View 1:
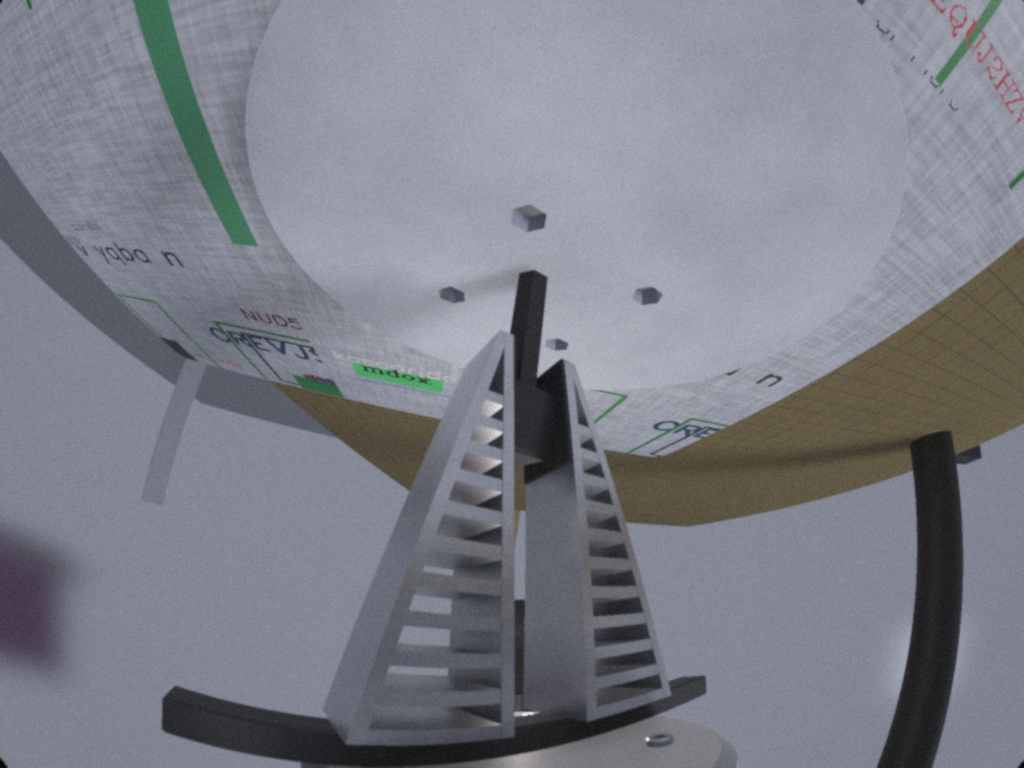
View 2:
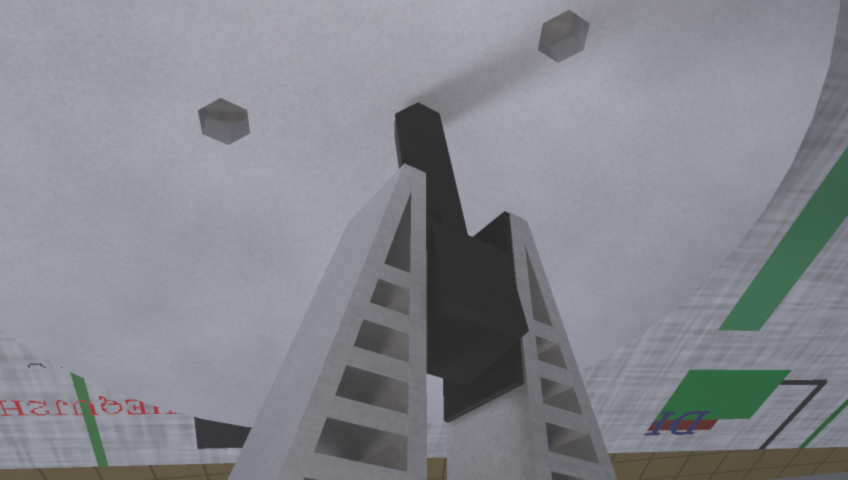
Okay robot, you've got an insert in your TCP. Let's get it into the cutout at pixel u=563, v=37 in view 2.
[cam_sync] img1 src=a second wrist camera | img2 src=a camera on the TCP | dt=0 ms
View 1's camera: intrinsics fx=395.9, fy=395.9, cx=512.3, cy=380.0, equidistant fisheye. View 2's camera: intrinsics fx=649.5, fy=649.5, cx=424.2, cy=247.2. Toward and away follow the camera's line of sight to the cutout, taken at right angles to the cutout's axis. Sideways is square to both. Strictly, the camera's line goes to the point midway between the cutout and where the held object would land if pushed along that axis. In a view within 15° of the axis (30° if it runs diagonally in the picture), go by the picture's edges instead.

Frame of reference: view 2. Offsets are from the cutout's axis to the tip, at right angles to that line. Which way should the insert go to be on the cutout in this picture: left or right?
right
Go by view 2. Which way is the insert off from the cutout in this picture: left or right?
left
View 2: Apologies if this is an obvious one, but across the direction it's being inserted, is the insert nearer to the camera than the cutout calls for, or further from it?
further
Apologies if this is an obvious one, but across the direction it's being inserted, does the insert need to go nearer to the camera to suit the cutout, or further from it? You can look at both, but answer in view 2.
nearer
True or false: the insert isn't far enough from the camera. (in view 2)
False
